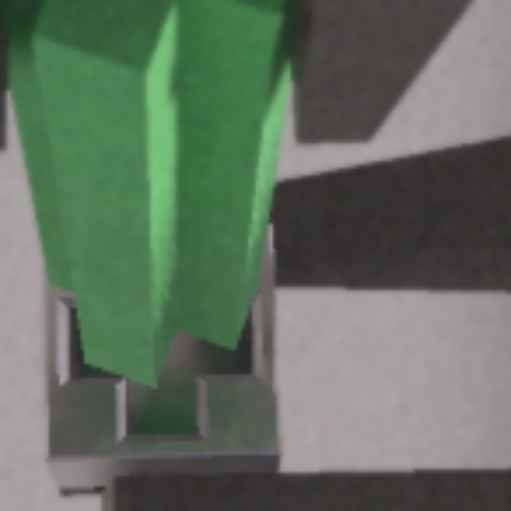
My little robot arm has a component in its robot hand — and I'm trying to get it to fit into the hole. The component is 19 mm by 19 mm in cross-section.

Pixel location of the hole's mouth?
(160, 339)

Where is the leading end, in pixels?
(153, 283)

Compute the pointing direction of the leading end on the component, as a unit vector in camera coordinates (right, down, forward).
[0.00, 0.32, 0.95]

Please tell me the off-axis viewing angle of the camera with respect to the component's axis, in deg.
13°

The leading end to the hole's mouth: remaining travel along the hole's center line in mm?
Hard to tell when looking along the axis: probably 0 to 26 mm. A side view would settle it.

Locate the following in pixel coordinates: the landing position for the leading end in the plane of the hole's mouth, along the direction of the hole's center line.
(158, 325)

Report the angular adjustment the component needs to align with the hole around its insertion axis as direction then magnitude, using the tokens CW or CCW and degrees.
CCW 21

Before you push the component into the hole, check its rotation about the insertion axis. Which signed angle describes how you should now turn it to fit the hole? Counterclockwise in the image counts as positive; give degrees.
+21°

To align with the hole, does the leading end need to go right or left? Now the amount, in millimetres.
Right, 0.2 mm

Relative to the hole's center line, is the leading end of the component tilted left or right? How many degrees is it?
Left, 1°

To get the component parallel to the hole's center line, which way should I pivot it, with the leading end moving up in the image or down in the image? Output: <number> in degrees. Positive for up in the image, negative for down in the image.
1

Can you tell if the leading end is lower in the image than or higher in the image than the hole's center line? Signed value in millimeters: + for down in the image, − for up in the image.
-1.5

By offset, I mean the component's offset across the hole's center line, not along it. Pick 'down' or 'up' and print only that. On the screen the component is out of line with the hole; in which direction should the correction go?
down

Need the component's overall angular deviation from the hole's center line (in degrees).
1°
